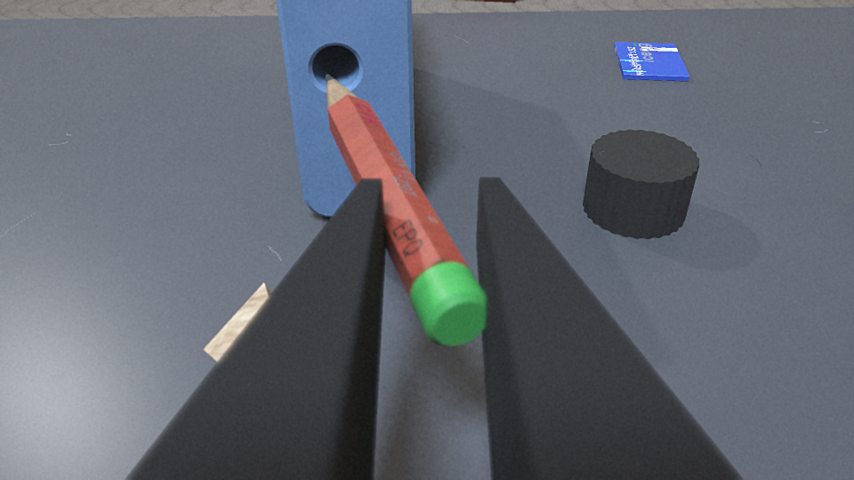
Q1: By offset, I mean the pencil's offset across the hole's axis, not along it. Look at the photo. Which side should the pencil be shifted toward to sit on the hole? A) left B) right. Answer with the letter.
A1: B
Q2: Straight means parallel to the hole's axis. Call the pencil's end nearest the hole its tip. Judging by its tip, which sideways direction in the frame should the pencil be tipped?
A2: Right
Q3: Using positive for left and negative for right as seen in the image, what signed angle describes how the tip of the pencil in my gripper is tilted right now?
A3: 11.6°
